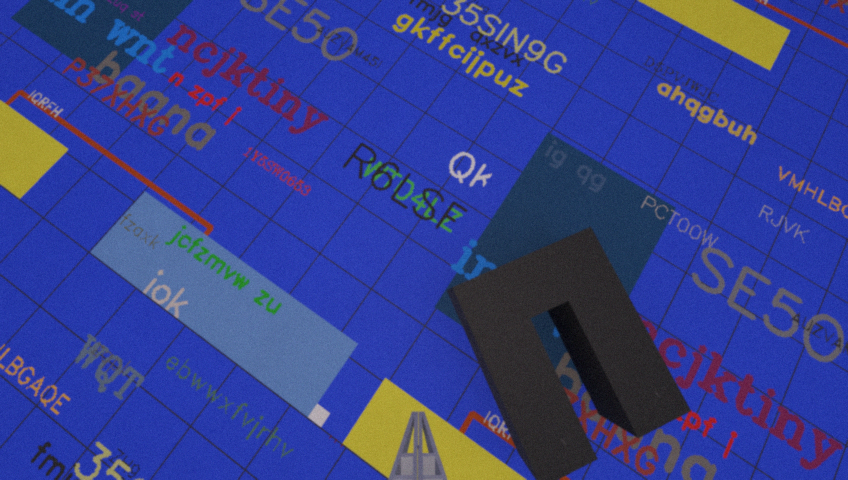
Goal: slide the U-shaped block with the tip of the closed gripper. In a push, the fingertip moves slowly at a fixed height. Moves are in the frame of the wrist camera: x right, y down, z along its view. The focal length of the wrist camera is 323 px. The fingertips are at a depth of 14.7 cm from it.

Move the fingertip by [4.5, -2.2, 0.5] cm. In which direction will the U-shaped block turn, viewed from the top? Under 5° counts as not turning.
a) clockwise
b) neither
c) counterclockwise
b

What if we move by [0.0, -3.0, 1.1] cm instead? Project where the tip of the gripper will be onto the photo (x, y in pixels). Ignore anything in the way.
[418, 341]

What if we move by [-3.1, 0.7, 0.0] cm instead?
[349, 430]
